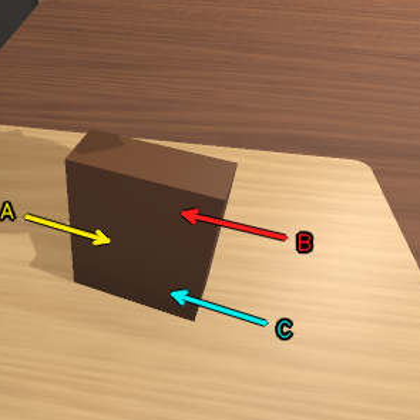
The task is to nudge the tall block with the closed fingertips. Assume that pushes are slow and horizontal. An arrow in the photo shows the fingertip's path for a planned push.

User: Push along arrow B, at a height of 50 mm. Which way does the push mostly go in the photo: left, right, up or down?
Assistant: left

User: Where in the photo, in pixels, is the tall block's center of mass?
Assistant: [145, 230]

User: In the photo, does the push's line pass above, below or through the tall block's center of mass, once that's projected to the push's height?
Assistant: Through it

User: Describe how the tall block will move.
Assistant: It slides along with almost no turn.
